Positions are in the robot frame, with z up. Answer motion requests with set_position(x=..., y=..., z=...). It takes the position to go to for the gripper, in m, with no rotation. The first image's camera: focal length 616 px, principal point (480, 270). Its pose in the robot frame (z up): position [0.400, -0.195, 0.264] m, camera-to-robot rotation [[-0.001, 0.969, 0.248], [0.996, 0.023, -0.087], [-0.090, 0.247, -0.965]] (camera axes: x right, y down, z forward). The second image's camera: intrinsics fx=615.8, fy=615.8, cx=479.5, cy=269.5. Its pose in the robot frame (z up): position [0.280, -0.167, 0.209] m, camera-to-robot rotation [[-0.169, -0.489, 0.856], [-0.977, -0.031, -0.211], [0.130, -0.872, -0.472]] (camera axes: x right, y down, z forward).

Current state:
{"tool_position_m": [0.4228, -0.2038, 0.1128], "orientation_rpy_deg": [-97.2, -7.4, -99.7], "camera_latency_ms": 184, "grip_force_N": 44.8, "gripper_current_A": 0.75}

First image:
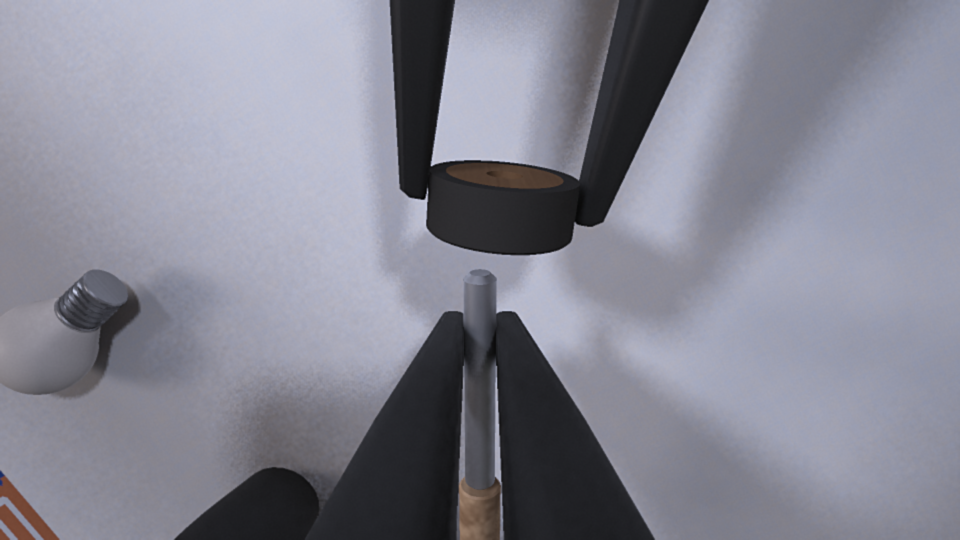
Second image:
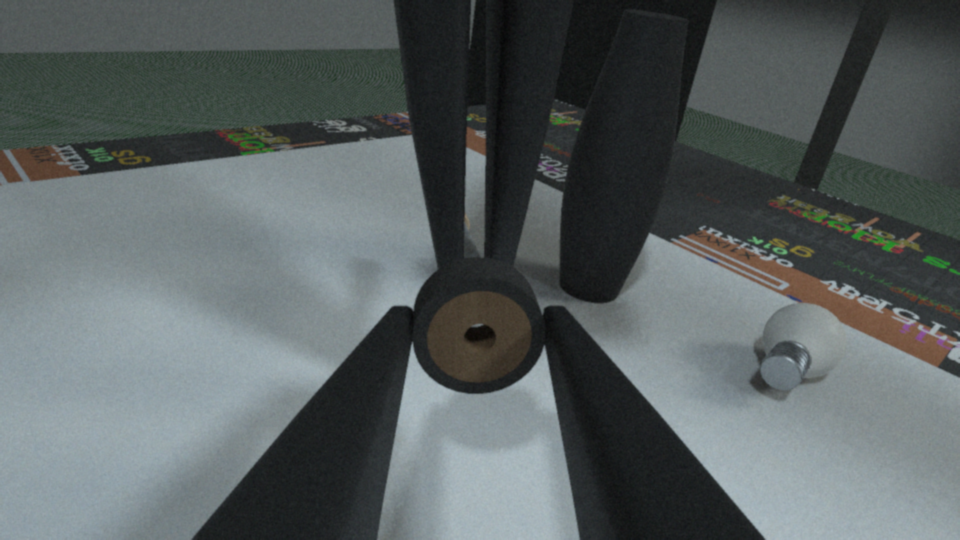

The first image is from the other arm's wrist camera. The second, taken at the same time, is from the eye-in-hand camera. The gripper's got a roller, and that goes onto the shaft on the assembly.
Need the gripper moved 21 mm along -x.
set_position(x=0.4018, y=-0.2038, z=0.1128)
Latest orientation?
[-97.2, -7.4, -99.7]
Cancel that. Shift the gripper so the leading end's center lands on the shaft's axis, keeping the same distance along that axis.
set_position(x=0.4227, y=-0.2086, z=0.1122)
